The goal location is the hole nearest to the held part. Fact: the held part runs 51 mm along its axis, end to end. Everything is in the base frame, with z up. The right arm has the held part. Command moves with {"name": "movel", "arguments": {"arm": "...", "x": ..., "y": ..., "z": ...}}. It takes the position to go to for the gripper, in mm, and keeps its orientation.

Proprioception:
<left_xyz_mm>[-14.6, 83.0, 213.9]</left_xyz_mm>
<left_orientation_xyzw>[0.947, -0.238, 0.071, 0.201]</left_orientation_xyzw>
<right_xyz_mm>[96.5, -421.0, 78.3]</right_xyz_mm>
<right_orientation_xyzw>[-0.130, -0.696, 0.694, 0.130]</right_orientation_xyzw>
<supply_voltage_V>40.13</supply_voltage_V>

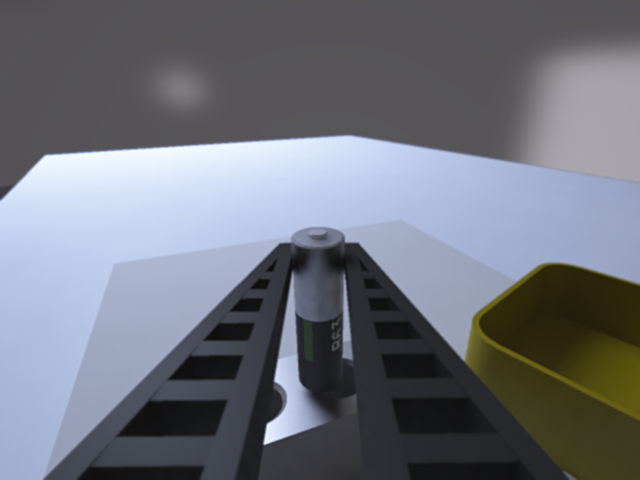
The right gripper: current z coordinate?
78.3
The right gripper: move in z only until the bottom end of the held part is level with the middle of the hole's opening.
{"name": "movel", "arguments": {"arm": "right", "x": 96.5, "y": -421.0, "z": 75.3}}
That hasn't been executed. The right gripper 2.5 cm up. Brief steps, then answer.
Now at [96.5, -421.0, 78.3]
Move by [0.0, 0.0, 25.0]
x: 96.5 + 0.0 = 96.5
y: -421.0 + 0.0 = -421.0
z: 78.3 + 25.0 = 103.3
Final answer: {"name": "movel", "arguments": {"arm": "right", "x": 96.5, "y": -421.0, "z": 103.3}}
